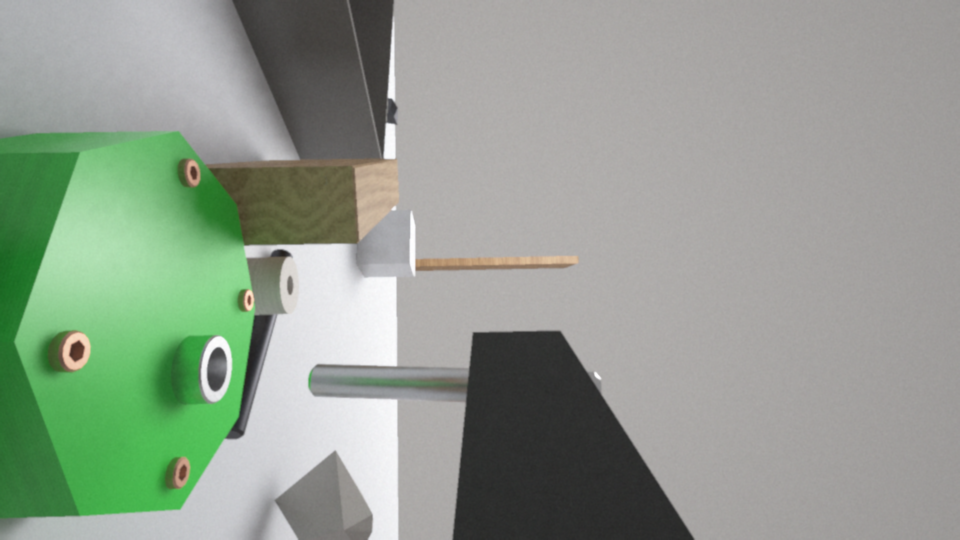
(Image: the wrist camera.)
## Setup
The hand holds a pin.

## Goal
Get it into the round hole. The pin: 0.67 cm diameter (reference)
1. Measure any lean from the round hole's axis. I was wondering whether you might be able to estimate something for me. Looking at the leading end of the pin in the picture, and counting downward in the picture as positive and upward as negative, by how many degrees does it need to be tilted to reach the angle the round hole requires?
+3°

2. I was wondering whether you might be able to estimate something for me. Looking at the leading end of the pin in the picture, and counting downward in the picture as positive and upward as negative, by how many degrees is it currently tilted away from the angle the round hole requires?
-3°

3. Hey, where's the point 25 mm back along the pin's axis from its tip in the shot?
[433, 383]

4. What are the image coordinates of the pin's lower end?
[312, 380]

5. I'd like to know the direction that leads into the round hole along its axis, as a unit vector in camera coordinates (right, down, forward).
[-1.00, 0.02, -0.02]

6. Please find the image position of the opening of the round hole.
[217, 368]

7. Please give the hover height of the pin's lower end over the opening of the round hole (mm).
18.7

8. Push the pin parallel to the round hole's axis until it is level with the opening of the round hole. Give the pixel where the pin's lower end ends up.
[220, 382]

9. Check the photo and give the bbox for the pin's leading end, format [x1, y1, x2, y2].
[307, 368, 316, 391]

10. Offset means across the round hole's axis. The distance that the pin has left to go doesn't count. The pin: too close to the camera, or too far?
Too far

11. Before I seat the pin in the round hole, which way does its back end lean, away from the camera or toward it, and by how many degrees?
Toward the camera, by 6 degrees.

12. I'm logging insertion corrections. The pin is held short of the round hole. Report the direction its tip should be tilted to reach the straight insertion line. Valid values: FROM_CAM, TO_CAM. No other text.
TO_CAM
